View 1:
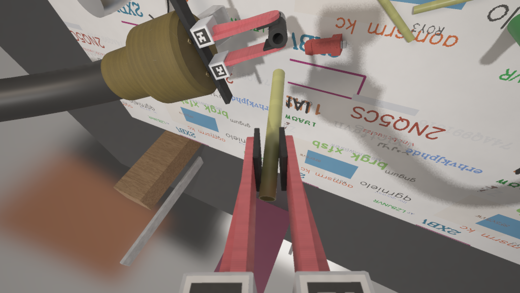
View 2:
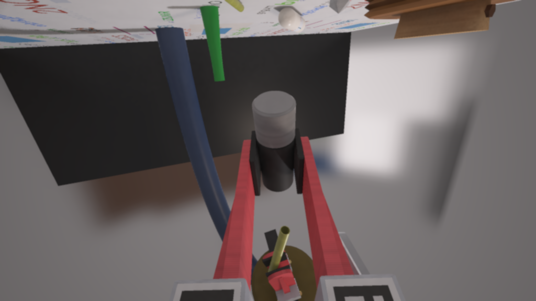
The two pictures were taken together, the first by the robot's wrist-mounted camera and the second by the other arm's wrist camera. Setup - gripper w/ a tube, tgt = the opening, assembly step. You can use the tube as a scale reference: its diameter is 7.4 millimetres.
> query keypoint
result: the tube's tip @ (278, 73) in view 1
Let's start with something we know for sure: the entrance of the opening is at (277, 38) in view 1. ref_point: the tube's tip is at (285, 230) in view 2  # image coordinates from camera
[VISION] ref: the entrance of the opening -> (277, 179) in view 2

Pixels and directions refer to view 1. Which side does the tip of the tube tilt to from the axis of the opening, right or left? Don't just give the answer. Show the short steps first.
Tip at (278, 73)
50 mm back along its center line: (272, 143)
If it were straight, that would be at (280, 128)
The difference has a component of 9.0 px left
At about 2.13 px/mm, that's 9.0 / 2.13 = 4.2 mm
Its rear end leans asin(4.2 / 50) = 5° that way, so its tip points right
=> right

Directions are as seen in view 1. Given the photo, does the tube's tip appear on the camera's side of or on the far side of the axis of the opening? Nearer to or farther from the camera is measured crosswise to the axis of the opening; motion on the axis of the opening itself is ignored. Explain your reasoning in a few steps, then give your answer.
View 1: tip at (278, 73), opening at (277, 38)
View 2: tip at (285, 230), opening at (277, 179)
Let g be the gap along the axis, d the offset away from view 1's camera, and s the offset to the right in view 1
s ≈ 0.0 mm
In view 1 it looks 19.1 mm out along the axis: 0.34 g + 0.94 d = 19.1
In view 2 it looks 37.6 mm out along the axis: 0.59 g + 0.19 d - 0.79 s = 37.6
Solving: g = 64.7 mm, d = -3.1 mm
=> camera's side

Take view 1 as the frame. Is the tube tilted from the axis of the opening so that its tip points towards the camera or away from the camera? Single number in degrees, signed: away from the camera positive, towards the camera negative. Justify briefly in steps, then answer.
If it were straight, the tube would be seen about 28° from end-on
It's seen about 41° from end-on
Its rear end leans 41 - 28 = 13° away from the camera, so its tip points towards the camera
=> -13
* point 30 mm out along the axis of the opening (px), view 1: (278, 54)
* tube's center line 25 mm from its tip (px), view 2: (279, 247)
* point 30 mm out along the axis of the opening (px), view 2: (279, 207)
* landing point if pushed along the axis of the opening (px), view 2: (284, 177)
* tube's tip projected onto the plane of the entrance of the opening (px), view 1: (277, 34)
